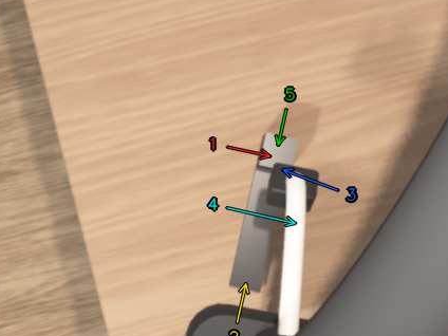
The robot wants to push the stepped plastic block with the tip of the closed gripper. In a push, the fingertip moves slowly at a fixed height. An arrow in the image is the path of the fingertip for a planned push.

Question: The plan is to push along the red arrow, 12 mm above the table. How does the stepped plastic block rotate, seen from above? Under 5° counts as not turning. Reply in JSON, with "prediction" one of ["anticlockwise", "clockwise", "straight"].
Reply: {"prediction": "clockwise"}
